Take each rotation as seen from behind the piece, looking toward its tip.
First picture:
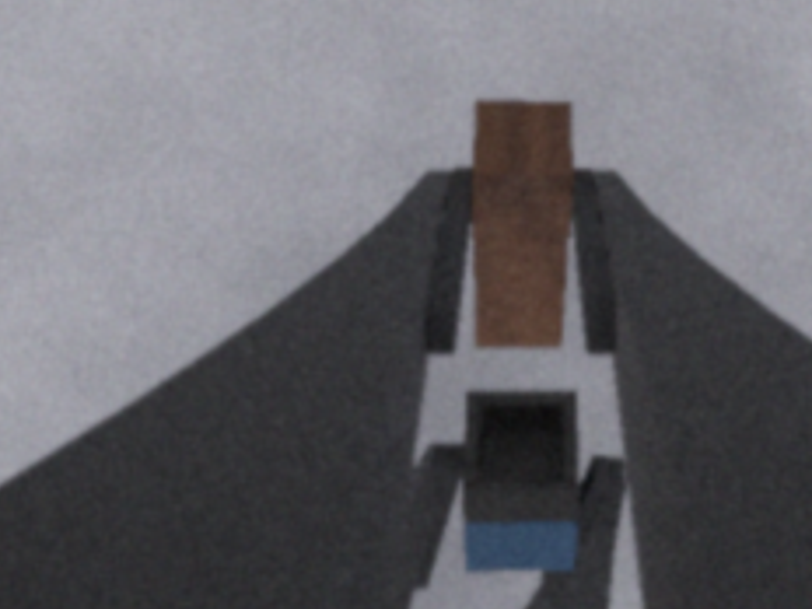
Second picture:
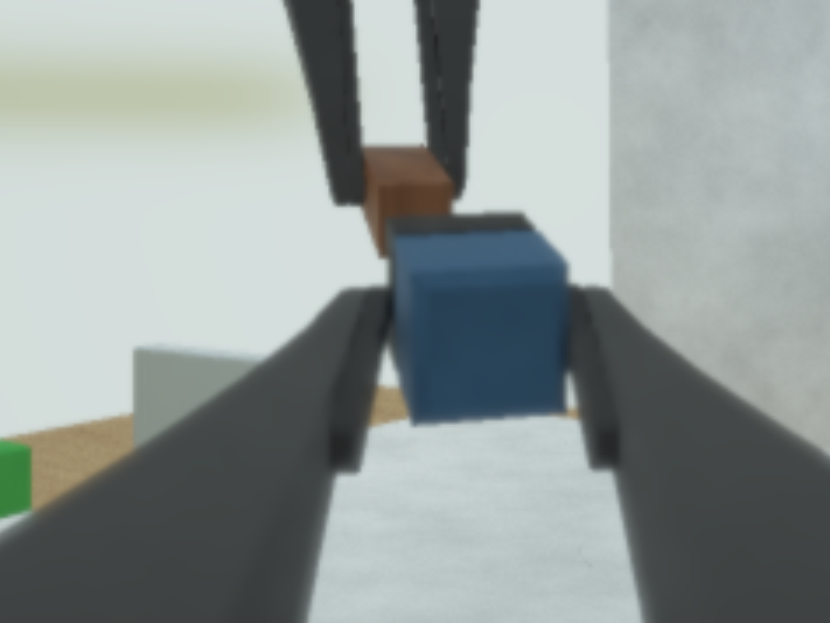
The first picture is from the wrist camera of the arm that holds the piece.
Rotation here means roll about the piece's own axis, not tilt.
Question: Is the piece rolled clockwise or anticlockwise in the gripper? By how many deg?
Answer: 0°
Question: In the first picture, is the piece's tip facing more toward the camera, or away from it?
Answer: Away
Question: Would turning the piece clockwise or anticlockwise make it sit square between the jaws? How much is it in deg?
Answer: 0°
